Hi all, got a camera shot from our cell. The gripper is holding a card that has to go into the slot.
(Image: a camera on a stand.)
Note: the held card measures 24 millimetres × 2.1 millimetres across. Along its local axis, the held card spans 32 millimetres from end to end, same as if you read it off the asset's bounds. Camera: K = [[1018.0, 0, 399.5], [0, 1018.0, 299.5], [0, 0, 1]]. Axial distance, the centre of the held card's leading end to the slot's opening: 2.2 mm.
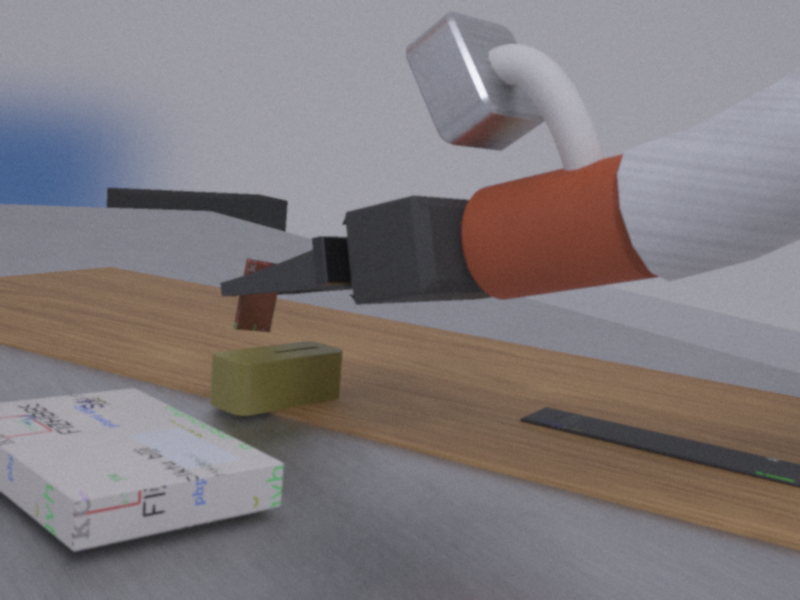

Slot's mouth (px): (296, 349)
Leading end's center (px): (251, 330)
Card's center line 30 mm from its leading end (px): (264, 265)
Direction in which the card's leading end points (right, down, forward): [-0.20, 0.98, 0.03]
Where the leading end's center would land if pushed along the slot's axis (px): (251, 335)
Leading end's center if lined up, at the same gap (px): (297, 344)
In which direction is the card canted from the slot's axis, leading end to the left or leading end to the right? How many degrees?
Left, 7.2 degrees
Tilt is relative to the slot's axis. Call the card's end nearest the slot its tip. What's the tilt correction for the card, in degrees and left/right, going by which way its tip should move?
7.2° right
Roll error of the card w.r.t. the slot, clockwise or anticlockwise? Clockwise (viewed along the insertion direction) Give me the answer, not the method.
Anticlockwise
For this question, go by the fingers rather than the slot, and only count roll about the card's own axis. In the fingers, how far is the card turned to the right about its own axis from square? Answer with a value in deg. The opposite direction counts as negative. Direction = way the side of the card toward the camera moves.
9.3
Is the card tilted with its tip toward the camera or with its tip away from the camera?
It's tilted 6.6° with its tip toward the camera.
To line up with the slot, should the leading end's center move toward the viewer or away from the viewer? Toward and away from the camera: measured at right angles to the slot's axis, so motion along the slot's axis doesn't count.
Toward
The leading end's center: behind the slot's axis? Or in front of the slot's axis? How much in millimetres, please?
Behind, 24.4 mm
